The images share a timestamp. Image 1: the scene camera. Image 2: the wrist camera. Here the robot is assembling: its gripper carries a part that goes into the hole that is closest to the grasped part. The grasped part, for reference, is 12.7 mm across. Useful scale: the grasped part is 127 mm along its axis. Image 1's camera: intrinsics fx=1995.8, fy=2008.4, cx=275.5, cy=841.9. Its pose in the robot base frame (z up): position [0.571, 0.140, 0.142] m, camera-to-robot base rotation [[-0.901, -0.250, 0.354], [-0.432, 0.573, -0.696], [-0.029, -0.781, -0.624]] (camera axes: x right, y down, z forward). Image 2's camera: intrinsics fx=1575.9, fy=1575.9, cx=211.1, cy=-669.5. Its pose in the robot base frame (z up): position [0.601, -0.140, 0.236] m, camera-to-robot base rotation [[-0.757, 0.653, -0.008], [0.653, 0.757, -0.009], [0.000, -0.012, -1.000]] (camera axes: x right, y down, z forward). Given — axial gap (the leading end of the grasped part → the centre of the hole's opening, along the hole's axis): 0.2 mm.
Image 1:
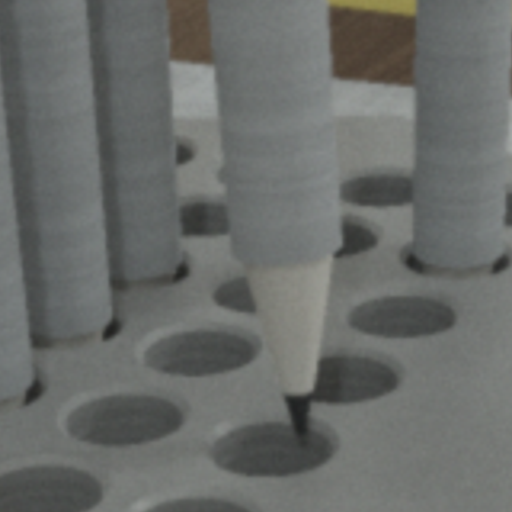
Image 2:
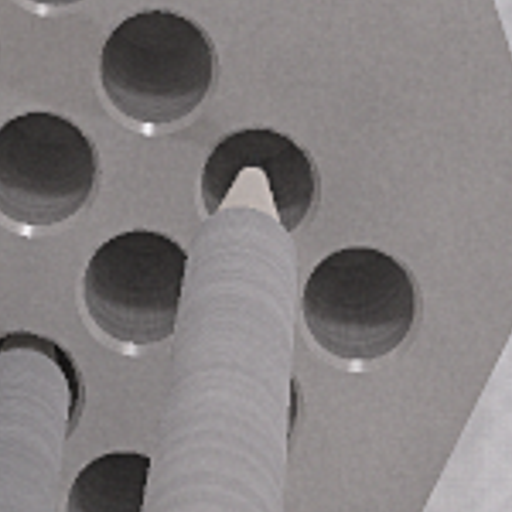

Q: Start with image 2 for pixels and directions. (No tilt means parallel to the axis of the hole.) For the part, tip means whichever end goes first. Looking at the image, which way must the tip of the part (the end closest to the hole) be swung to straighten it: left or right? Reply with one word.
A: left
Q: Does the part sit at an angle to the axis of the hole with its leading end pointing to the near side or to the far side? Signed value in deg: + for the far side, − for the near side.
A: -1
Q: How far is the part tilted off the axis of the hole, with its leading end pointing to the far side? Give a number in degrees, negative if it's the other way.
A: -1
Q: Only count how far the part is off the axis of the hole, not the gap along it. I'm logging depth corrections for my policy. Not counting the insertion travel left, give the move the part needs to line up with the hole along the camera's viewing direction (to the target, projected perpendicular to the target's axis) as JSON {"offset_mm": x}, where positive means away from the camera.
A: {"offset_mm": 4}
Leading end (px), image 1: (301, 433)
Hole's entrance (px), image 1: (270, 443)
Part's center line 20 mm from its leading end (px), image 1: (288, 269)
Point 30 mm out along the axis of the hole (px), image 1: (262, 196)
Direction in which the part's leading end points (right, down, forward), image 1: [0.08, 0.82, 0.56]
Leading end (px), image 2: (255, 158)
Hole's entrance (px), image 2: (257, 189)
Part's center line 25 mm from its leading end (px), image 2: (241, 274)
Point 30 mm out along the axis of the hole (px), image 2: (265, 333)
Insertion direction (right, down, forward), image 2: [0.00, 0.01, 1.00]
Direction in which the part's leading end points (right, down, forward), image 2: [0.09, 0.00, 1.00]
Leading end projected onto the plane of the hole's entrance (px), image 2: (255, 157)
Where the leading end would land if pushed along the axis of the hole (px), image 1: (301, 435)
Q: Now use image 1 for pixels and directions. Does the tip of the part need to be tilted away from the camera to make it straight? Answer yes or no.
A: yes
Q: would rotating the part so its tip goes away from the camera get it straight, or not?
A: yes
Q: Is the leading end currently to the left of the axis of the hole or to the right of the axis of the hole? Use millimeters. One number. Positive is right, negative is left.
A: 4
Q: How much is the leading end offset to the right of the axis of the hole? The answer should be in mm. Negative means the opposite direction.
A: 4
